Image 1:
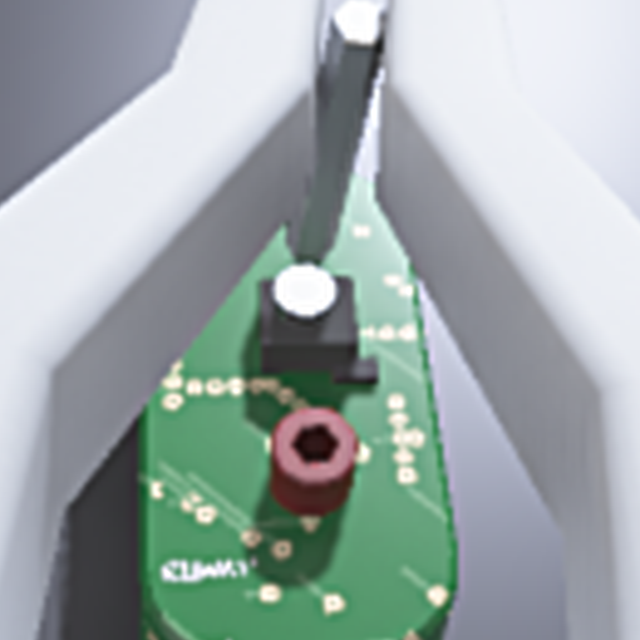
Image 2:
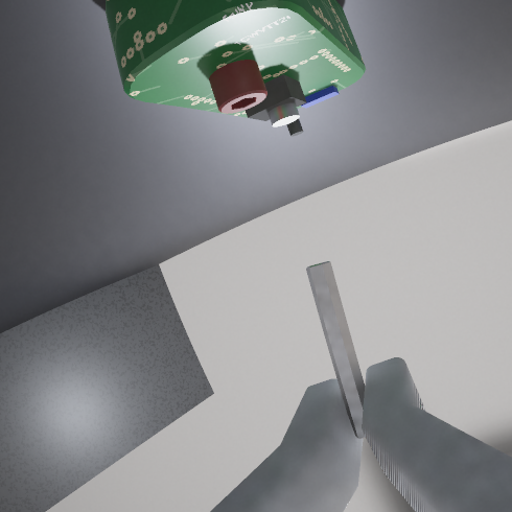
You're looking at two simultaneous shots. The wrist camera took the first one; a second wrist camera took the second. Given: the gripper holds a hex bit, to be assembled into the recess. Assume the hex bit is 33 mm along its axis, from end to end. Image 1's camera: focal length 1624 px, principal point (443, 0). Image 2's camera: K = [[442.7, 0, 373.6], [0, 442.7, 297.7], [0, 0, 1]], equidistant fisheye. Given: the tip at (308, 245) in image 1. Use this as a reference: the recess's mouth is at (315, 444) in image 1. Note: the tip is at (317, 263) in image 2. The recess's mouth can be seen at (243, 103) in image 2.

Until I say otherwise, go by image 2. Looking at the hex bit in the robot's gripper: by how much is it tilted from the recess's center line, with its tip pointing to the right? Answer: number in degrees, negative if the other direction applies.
5
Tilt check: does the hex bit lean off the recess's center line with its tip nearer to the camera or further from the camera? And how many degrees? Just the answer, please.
6 degrees further
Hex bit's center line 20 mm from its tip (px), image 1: (338, 121)
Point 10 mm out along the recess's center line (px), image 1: (322, 390)
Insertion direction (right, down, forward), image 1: [-0.12, 0.74, 0.67]
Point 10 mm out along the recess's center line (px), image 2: (260, 152)
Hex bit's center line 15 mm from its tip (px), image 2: (339, 343)
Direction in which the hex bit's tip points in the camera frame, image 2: [-0.26, -0.96, -0.09]
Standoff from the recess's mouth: 32.7 mm
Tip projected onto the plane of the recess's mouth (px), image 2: (258, 97)
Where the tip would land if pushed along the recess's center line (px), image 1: (288, 440)
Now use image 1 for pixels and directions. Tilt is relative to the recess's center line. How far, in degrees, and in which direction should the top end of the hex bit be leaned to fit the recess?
4° to the left
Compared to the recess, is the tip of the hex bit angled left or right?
Left.
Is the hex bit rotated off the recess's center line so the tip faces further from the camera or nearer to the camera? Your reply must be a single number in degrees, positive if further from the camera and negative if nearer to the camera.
7
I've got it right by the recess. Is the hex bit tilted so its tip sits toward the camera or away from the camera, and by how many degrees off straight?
Tip away from the camera, 7°
